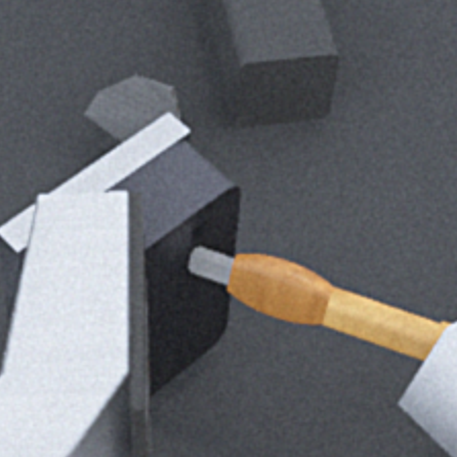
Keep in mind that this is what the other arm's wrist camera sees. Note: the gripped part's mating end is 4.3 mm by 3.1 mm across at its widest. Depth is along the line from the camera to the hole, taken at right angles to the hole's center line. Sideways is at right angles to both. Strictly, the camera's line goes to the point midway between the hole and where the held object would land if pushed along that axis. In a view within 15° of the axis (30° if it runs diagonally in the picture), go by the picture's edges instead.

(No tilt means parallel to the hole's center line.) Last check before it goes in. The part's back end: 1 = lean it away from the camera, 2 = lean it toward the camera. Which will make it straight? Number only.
2

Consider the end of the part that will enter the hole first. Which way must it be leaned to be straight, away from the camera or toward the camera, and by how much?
Away from the camera, 12°

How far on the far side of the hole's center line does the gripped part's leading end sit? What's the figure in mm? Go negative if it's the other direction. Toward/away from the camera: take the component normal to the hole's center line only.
4

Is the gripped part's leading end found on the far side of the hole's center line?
yes

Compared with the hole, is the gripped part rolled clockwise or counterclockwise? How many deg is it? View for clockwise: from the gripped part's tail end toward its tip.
Unclear from this view: probably between 44° clockwise and 0°. I'd look again from closer, or from another side.

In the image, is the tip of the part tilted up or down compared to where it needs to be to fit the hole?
down

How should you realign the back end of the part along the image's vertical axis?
Tilt it down
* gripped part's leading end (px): (191, 258)
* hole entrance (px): (198, 232)
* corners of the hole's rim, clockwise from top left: (192, 230), (205, 219), (204, 234), (191, 244)
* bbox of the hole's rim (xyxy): [191, 219, 205, 244]
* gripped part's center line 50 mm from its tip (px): (430, 341)
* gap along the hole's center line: 1 mm
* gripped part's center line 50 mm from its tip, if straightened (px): (374, 424)
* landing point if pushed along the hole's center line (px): (188, 255)
